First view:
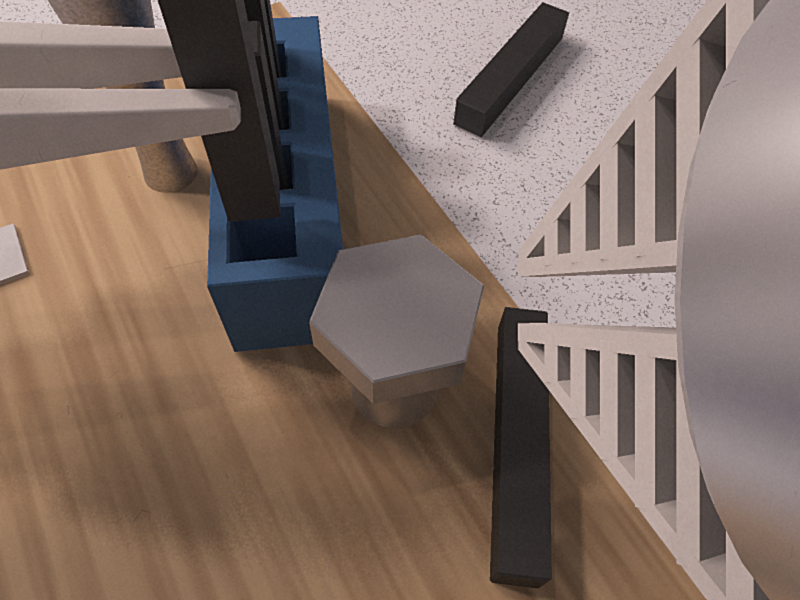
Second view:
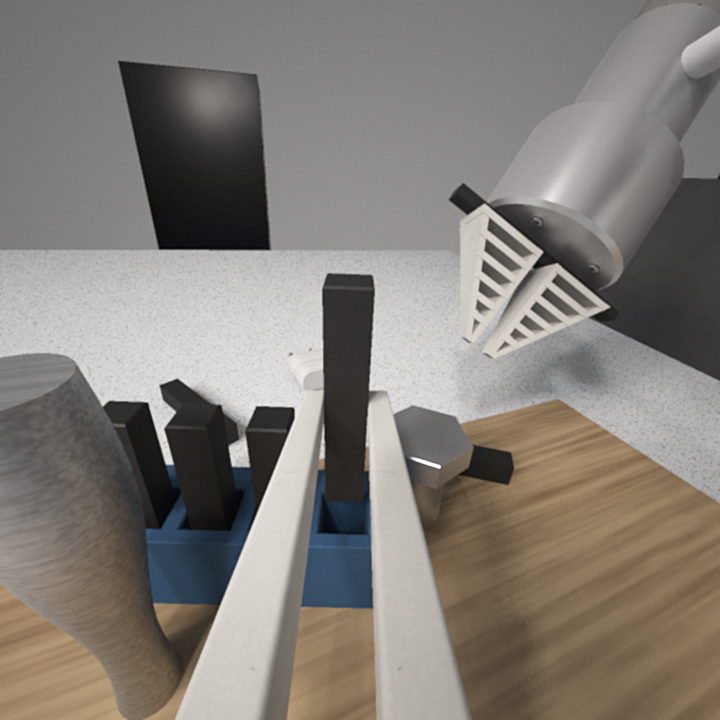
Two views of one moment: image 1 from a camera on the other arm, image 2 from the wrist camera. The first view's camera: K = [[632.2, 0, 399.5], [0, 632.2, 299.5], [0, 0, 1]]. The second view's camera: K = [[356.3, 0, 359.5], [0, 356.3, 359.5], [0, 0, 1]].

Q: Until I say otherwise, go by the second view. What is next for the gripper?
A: It's lined up and straight, so push it straight in.

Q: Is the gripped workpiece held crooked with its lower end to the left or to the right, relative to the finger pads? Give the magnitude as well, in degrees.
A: left, 2°
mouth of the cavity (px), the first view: x=262, y=232
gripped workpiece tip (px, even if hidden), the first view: x=254, y=201
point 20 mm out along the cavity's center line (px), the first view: x=250, y=186
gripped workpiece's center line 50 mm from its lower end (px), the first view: x=214, y=43
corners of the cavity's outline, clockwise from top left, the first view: x=229, y=209, x=293, y=204, x=296, y=255, x=228, y=261
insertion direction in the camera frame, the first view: [-0.03, 0.53, 0.85]
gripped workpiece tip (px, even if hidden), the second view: x=344, y=487
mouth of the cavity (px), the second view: x=344, y=511
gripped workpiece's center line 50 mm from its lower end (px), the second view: x=347, y=378
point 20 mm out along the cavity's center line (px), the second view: x=345, y=475
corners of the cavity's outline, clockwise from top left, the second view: x=322, y=491, x=367, y=493, x=368, y=533, x=317, y=532
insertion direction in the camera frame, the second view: [-0.04, 0.88, 0.47]
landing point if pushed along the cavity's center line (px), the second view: x=343, y=511
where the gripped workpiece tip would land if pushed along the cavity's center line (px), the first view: x=262, y=231
